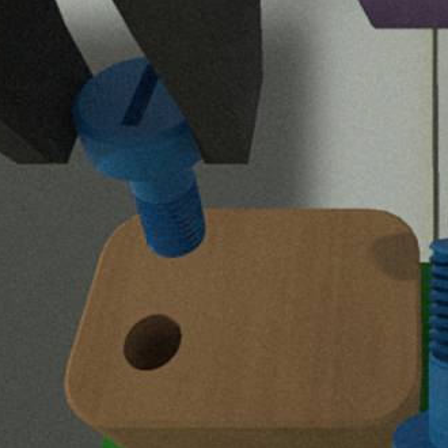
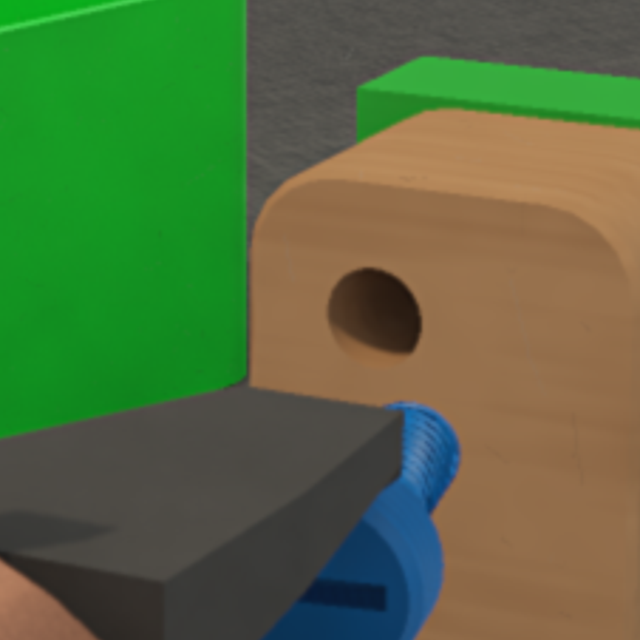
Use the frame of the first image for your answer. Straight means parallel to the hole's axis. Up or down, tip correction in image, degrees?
Up 10°
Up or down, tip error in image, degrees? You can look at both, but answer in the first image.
Down 10°
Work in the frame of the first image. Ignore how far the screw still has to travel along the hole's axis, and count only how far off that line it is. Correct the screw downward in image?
Yes
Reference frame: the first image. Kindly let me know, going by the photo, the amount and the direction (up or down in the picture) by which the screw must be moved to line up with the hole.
Down, 14.5 mm
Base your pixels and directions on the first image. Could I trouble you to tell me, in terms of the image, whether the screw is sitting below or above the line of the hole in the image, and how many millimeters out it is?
Above, 14.5 mm
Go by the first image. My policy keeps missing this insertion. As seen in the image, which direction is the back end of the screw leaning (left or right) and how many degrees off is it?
Right, 4 degrees
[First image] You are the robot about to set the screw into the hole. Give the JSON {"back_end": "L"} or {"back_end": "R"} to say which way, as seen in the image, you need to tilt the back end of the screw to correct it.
{"back_end": "L"}
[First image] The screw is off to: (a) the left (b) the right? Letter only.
b
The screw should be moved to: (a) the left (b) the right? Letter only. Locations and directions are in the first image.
a
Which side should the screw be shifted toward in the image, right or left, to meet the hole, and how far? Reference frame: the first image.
Left, 7.7 mm
